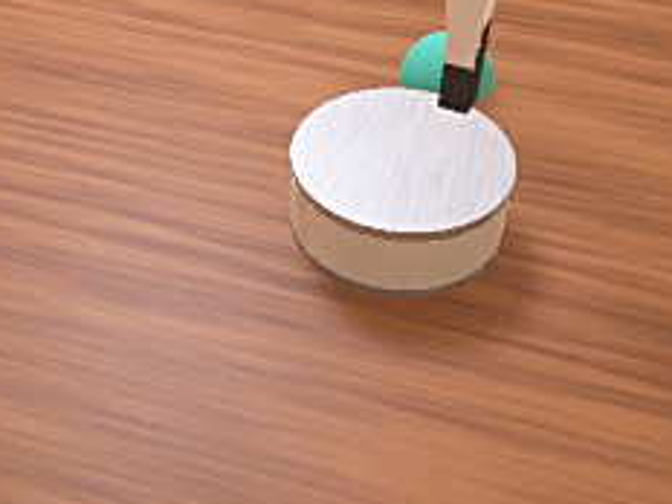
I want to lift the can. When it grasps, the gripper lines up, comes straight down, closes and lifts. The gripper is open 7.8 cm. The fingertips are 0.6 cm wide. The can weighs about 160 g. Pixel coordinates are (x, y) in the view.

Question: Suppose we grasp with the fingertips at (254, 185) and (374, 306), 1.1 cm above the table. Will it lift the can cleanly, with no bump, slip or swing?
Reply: No
